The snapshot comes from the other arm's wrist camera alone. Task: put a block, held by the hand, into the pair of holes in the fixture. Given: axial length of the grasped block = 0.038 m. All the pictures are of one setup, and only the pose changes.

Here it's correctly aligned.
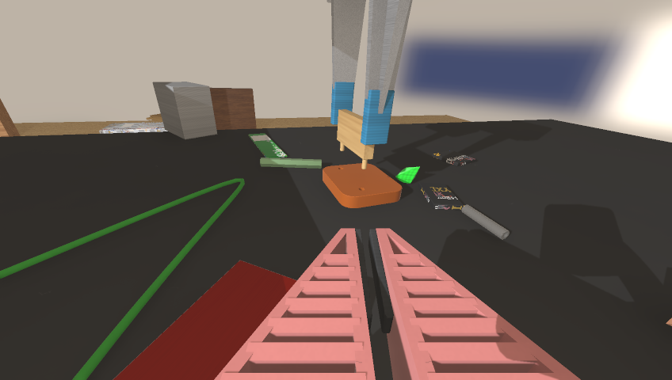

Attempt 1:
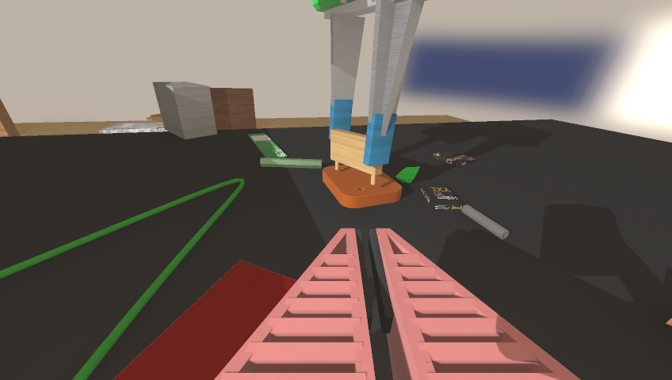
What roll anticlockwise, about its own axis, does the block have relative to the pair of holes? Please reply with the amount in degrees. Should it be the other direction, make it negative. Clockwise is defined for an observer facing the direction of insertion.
18
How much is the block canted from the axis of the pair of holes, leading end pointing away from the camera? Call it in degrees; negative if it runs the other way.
-3
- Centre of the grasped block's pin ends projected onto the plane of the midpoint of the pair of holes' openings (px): (353, 181)

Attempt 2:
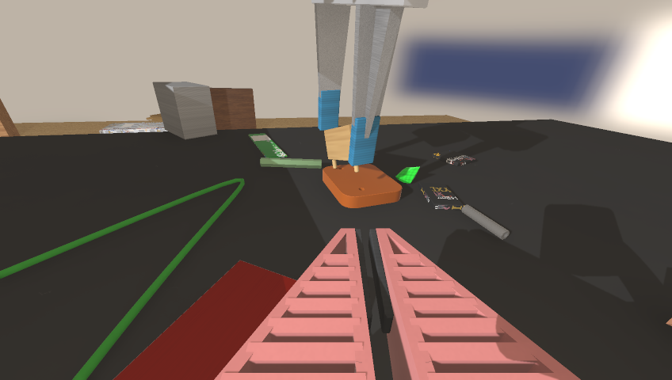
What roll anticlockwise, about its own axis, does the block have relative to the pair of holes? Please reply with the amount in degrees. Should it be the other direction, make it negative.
2
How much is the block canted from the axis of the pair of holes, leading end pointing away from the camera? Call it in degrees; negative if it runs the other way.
-14
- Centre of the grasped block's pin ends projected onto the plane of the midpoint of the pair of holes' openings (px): (344, 178)

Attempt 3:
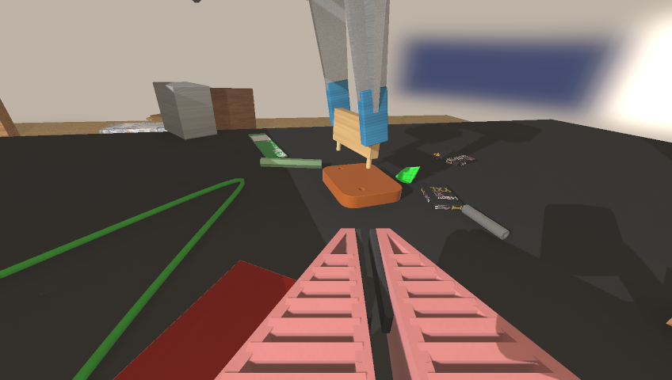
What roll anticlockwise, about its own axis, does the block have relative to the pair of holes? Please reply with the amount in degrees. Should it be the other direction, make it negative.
9
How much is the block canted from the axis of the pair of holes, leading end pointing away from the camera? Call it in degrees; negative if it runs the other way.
1
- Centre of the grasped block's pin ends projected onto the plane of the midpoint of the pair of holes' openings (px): (350, 179)

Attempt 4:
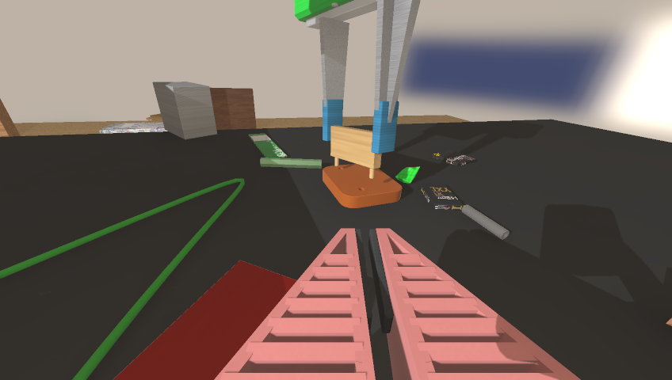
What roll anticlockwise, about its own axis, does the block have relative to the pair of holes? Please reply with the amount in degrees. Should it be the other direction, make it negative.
16
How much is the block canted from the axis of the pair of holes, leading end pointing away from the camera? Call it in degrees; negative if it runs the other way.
-6
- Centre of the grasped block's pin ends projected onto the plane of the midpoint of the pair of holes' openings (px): (352, 179)

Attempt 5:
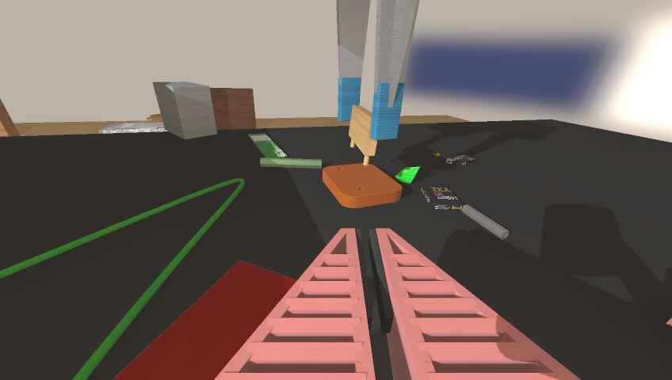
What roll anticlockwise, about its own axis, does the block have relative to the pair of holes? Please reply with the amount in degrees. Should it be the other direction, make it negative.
-11
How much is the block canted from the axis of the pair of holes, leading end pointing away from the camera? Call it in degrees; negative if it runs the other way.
-1
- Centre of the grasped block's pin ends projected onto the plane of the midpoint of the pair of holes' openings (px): (355, 179)

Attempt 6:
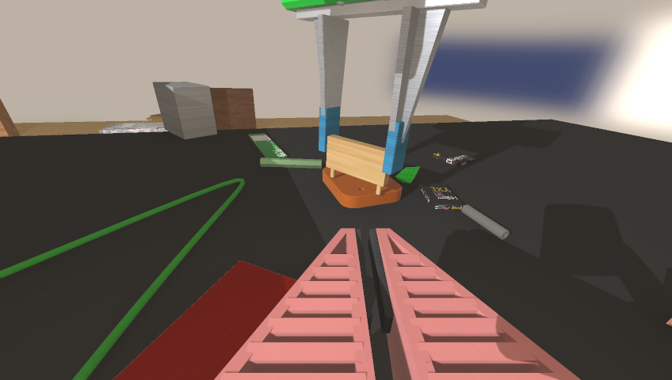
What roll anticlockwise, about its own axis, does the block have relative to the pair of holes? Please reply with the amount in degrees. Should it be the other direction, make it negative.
32
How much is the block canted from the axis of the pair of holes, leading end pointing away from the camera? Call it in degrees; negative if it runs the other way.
1
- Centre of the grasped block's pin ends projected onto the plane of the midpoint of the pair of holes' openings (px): (354, 185)

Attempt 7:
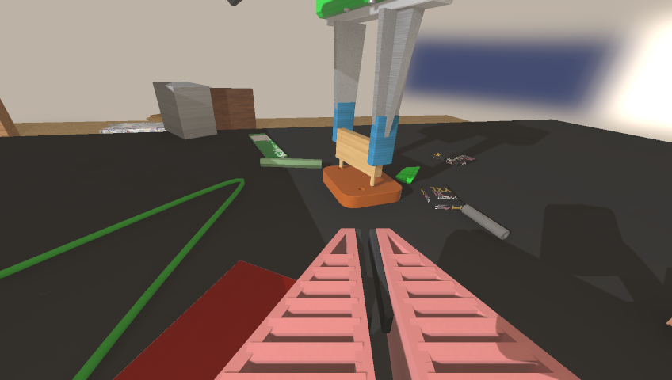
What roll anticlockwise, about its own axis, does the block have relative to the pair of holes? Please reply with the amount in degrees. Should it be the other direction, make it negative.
12
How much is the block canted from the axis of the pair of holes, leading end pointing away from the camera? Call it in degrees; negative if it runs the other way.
0
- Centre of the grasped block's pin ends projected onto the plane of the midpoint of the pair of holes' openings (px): (355, 177)
